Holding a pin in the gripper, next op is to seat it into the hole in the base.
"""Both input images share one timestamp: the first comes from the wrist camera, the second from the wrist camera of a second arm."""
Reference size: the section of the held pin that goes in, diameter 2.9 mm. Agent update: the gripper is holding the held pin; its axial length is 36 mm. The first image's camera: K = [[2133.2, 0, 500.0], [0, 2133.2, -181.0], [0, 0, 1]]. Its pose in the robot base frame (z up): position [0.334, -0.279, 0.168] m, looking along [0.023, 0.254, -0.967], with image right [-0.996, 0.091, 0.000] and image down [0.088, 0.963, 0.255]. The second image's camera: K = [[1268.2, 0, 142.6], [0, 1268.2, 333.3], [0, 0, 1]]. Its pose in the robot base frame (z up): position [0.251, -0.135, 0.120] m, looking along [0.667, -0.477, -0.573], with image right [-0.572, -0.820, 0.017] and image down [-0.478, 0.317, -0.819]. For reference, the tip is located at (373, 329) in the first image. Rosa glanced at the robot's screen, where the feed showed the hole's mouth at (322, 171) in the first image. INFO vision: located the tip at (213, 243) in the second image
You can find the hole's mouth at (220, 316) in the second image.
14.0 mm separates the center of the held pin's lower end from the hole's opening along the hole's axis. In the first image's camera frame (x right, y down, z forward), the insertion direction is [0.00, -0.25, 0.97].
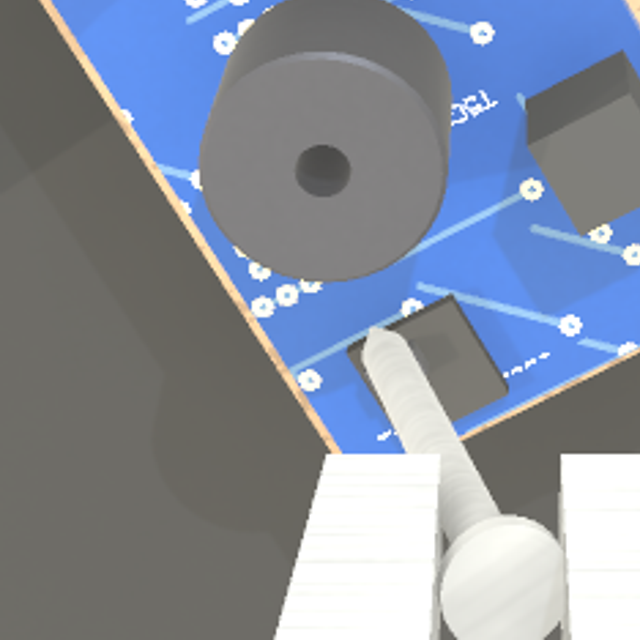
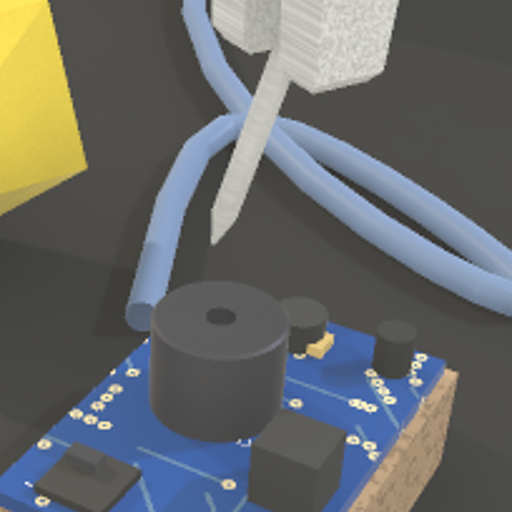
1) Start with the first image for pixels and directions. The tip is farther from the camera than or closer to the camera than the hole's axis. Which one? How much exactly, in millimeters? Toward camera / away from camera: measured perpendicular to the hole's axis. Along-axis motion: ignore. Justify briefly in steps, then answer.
The first image: tip at (373, 329), hole at (322, 171)
The second image: tip at (213, 243), hole at (220, 316)
Let g be the gap along the axis, d the offset away from the first image's camera, and s the offset to the right in the first image
s ≈ 4.9 mm
In the first image it looks 9.2 mm out along the axis: 0.42 g + 0.91 d - 0.04 s = 9.2
In the second image it looks 8.2 mm out along the axis: 0.83 g - 0.24 d - 0.51 s = 8.2
Solving: g = 14.0 mm, d = 3.9 mm
=> farther, 3.9 mm

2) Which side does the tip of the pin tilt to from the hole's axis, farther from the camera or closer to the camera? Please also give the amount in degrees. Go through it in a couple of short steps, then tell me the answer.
Tip at (373, 329)
30 mm back along its center line: (479, 537)
If it were straight, that would be at (338, 622)
The difference has a component of 91.0 px closer to the camera
At about 17.63 px/mm, that's 91.0 / 17.63 = 5.2 mm
Its tail end leans asin(5.2 / 30) = 10° that way, so its tip points farther from the camera
=> farther, 10°

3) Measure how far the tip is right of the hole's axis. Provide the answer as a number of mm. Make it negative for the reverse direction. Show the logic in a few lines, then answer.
Tip at (373, 329), hole at (322, 171)
Gap along the axis ≈ 14.0 mm
Pushed straight in, it lands at (384, 231)
Its miss has a component of 70.4 px right
Scale that way ≈ 14.41 px/mm
Offset = 70.4 / 14.41 = 4.9 mm
=> 4.9

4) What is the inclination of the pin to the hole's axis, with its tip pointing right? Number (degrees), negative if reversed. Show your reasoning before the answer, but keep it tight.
Tip at (373, 329)
30 mm back along its center line: (479, 537)
If it were straight, that would be at (338, 622)
The difference has a component of 126.5 px right
At about 20.07 px/mm, that's 126.5 / 20.07 = 6.3 mm
Its tail end leans asin(6.3 / 30) = 12° that way, so its tip points left
=> -12

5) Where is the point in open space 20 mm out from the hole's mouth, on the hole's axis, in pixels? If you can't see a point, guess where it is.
(296, 309)

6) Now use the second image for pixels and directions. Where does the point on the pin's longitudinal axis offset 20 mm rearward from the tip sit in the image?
(268, 98)

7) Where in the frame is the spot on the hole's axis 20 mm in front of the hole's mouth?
(229, 173)

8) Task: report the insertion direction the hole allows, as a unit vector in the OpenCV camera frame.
[-0.02, 0.82, 0.57]

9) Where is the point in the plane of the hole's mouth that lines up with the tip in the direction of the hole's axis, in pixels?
(207, 344)

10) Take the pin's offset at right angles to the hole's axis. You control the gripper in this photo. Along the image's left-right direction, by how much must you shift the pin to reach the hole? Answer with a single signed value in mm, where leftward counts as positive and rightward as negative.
-1.4 mm

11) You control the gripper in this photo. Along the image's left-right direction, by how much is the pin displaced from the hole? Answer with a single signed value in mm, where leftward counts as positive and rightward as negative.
+1.4 mm

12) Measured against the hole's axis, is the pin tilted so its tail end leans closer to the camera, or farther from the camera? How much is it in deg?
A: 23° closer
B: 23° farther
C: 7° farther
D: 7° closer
D

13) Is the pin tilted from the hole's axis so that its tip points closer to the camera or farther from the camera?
farther
